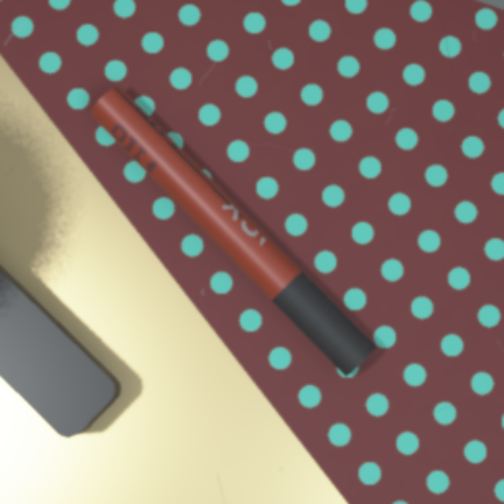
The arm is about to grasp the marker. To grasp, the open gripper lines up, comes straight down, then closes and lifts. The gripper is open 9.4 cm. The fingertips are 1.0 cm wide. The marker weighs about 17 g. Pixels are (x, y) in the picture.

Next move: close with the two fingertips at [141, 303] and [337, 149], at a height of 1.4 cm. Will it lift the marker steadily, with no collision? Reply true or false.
false
